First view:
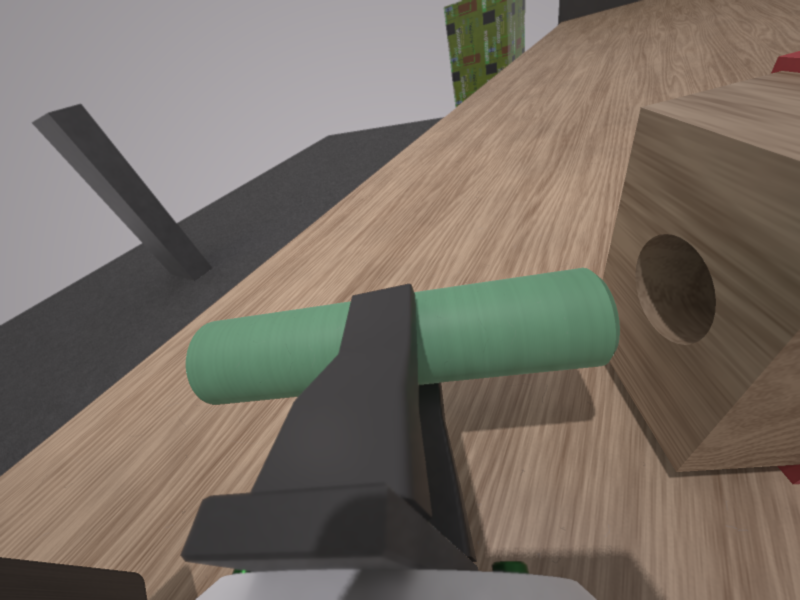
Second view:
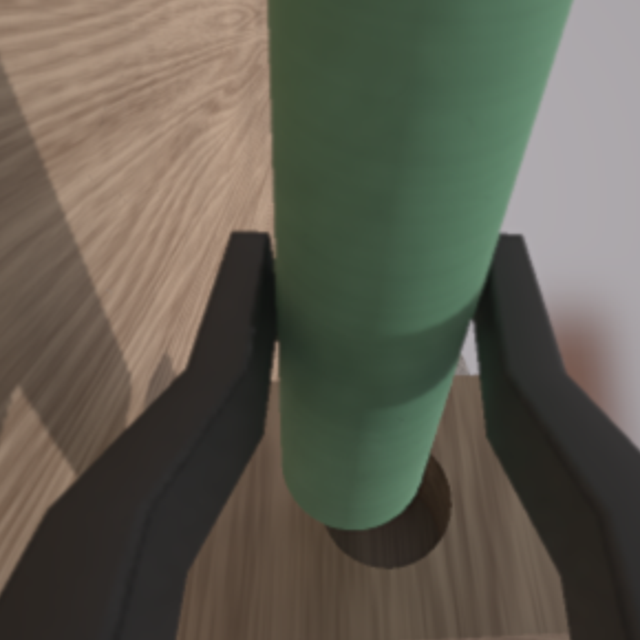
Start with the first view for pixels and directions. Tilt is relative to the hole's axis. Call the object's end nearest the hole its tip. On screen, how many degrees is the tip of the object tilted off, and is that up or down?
2°, down

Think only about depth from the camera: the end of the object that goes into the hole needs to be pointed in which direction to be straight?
Toward the camera

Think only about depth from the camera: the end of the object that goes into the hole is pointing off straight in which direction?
Away from the camera

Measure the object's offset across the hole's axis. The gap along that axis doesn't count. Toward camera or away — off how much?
6.7 mm away from the camera.

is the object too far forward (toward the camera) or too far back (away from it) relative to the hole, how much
too far back, 6.7 mm

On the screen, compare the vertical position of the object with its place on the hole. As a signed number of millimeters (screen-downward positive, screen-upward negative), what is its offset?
+4.1 mm

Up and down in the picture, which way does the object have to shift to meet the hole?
Up

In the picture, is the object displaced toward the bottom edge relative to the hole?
Yes
